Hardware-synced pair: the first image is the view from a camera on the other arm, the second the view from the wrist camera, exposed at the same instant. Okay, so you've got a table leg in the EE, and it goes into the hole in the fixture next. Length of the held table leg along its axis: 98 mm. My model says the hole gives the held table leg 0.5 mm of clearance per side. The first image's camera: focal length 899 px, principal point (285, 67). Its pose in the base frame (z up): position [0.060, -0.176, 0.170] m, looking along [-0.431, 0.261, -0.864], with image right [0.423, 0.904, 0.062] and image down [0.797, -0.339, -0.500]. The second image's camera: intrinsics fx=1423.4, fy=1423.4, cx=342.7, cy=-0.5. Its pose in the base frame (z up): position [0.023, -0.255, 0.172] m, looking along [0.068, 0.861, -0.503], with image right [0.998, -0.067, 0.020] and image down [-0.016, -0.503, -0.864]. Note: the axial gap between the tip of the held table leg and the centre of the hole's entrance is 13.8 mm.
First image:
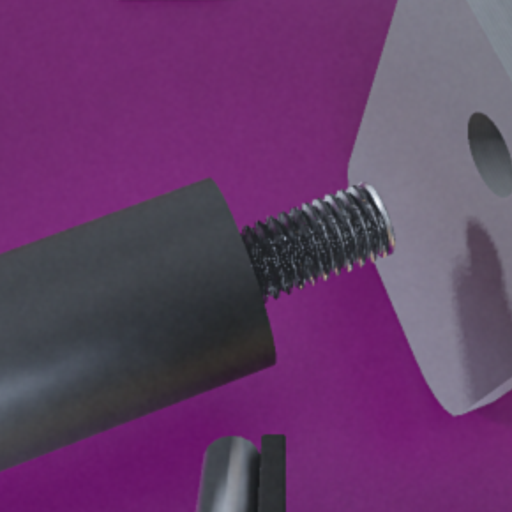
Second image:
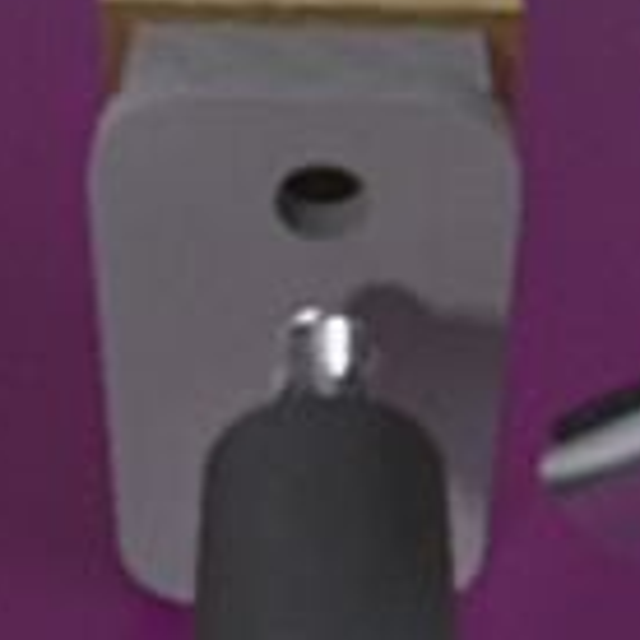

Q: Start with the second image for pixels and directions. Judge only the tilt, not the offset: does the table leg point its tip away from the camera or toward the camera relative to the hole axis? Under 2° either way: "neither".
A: neither
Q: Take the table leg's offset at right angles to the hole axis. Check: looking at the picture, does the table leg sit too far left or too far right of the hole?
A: Too far right
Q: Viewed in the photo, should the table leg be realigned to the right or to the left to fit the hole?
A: Left
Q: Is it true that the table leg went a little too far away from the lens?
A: Yes
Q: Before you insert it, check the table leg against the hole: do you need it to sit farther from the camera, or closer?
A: Closer
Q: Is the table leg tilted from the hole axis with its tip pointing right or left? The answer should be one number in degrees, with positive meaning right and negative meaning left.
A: -2
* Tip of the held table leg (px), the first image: (378, 217)
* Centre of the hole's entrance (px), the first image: (489, 154)
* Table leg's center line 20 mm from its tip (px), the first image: (229, 273)
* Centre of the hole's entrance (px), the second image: (322, 202)
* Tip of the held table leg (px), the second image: (323, 342)
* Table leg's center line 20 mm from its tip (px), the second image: (324, 492)
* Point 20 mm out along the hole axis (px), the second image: (317, 327)
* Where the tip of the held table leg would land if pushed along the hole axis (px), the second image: (326, 257)
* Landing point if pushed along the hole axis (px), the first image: (476, 184)
